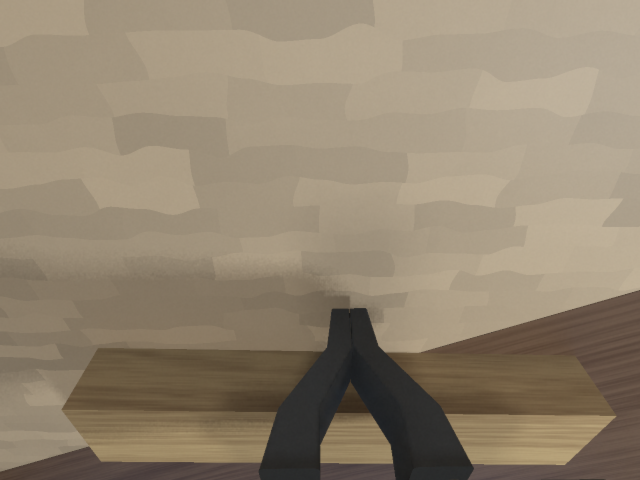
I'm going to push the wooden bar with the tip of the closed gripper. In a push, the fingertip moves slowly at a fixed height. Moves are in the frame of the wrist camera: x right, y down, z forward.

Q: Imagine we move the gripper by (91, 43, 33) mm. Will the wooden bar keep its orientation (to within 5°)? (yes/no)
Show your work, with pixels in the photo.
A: The push goes from (348, 328) to (540, 404).
In the photo, it goes mostly right.
The center of mass is at (339, 408). Projected to the push's height, it's at (338, 392).
The push's line passes above the center of mass.
Pushing right, above the center of mass, turns it clockwise.
Answer: no
